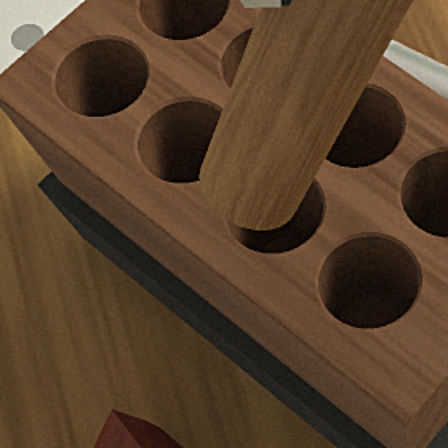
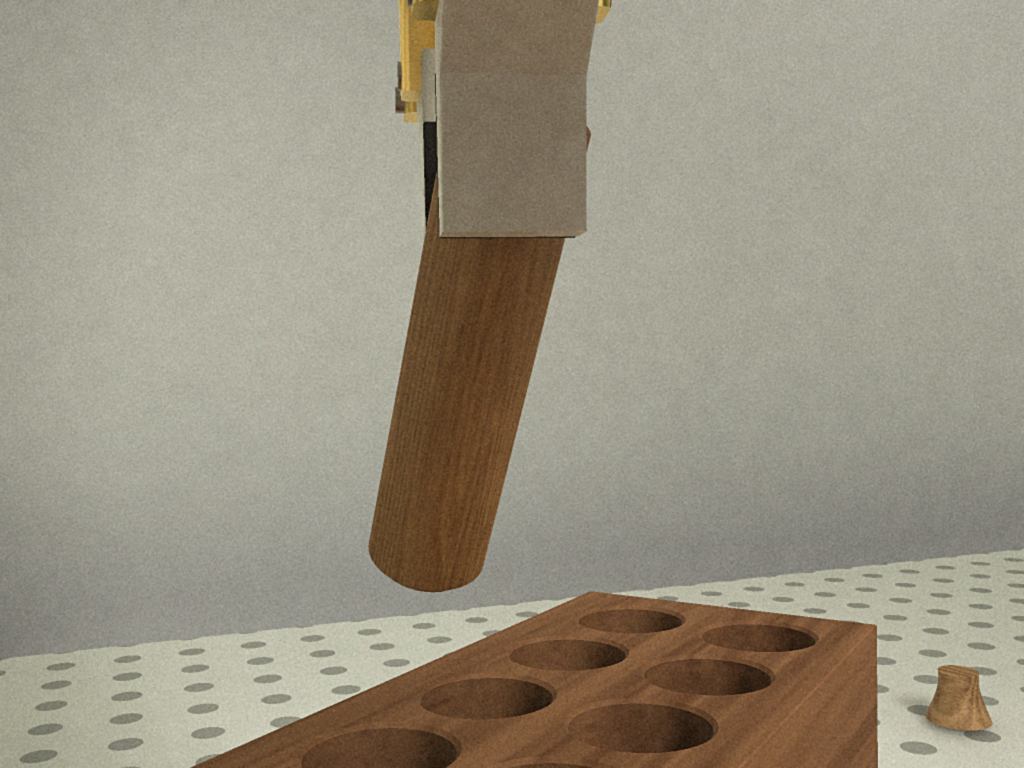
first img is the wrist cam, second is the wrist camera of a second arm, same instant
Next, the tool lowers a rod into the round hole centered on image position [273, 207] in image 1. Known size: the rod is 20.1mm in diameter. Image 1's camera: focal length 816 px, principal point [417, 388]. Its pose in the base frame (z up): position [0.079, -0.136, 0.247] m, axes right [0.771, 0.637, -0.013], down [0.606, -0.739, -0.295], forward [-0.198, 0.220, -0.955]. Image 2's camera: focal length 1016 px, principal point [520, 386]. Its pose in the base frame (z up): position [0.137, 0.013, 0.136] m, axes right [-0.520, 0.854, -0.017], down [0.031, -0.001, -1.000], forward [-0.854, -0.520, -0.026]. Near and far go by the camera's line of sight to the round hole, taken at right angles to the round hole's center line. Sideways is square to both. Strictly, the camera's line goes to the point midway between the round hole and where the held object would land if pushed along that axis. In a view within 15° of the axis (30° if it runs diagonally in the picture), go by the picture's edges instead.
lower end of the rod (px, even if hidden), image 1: [246, 194]
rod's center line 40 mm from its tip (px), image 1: [315, 46]
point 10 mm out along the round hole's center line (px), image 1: [265, 185]
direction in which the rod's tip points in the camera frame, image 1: [-0.45, 0.42, 0.79]
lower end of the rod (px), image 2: [424, 561]
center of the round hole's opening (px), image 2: [486, 694]
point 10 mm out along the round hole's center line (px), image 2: [485, 637]
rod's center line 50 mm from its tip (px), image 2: [481, 300]
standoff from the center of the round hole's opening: 2.4 cm
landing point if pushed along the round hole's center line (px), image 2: [427, 697]
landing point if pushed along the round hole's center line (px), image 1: [268, 247]
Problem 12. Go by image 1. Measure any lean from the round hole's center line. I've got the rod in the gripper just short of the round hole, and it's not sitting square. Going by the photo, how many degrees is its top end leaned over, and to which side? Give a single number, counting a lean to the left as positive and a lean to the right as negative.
-29°
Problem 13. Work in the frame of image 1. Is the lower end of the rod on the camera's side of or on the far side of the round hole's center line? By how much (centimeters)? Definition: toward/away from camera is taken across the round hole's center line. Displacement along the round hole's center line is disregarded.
camera's side, 0.9 cm
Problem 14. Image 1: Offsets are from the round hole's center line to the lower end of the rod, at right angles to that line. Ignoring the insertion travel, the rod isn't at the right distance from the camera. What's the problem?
It's too close to the camera.
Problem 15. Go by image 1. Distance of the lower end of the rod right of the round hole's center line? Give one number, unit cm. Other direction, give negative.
-0.4
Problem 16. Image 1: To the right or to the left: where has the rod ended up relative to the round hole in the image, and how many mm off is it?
To the left, 4 mm
